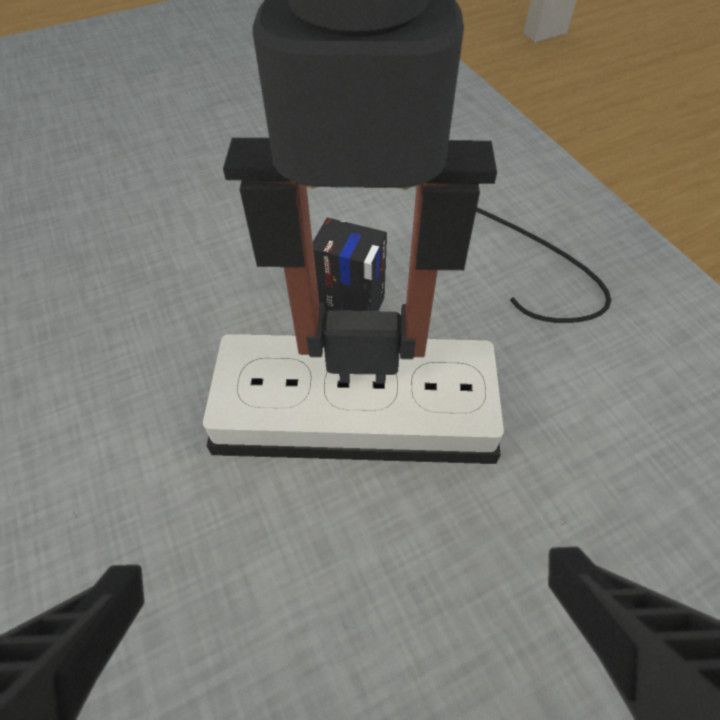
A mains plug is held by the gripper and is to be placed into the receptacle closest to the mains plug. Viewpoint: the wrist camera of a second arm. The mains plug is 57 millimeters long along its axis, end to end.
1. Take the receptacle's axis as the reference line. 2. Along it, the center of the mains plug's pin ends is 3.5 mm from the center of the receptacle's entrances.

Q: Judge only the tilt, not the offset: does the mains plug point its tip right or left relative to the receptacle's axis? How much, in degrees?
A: 0°
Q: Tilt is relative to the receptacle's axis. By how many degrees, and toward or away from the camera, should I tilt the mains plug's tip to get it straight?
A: 3 degrees, away from the camera.
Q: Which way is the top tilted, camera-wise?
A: Away from the camera.
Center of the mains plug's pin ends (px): (362, 380)
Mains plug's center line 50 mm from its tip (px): (361, 328)
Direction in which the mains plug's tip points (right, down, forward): [0.01, 0.61, 0.80]
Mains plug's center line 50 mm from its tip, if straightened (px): (362, 332)
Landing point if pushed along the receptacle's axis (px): (362, 383)
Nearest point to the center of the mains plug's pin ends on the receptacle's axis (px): (360, 381)
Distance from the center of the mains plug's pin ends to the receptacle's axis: 1 mm
